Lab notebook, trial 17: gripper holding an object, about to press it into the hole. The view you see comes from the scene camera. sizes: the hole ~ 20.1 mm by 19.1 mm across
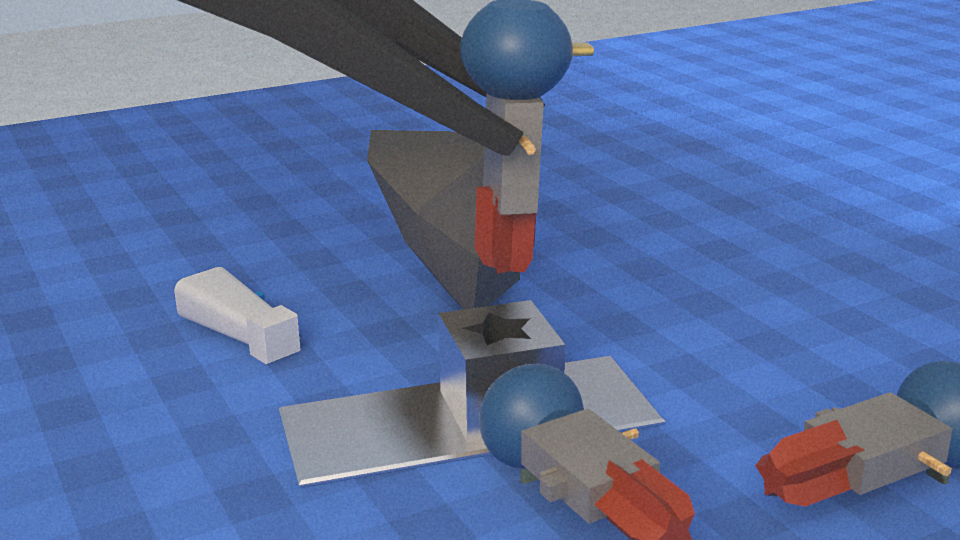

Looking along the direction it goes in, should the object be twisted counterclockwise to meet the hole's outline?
Yes.
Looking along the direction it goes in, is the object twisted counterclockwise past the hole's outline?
No.
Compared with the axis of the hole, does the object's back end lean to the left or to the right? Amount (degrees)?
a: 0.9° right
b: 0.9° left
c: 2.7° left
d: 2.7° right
d
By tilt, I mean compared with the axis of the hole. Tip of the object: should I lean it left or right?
Right.
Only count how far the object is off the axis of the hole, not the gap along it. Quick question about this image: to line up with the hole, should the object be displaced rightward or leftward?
It should be displaced leftward.
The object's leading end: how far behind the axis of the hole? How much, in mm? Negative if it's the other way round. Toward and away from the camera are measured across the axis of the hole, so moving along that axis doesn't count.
-6.4
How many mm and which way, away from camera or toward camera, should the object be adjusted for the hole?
6.4 mm away from the camera.
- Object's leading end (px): (506, 265)
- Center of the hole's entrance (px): (499, 328)
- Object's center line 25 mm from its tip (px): (510, 173)
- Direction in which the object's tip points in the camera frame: [-0.03, 0.92, 0.39]
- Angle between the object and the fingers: 62.4°
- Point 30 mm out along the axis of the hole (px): (499, 225)
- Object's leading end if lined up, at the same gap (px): (499, 255)
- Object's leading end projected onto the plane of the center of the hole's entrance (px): (506, 339)
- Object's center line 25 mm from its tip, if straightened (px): (506, 174)
